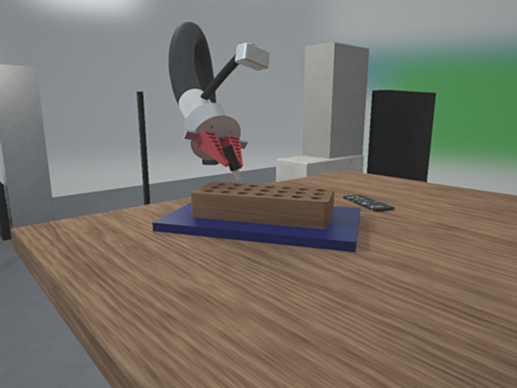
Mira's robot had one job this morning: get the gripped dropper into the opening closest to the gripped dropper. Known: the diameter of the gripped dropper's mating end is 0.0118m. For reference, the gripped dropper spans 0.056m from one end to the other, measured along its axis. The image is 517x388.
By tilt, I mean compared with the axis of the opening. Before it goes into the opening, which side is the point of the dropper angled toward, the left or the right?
It's angled toward the right.
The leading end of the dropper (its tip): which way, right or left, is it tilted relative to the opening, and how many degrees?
Right, 19°
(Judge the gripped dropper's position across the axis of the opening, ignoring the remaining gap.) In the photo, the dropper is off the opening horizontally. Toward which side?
The right side
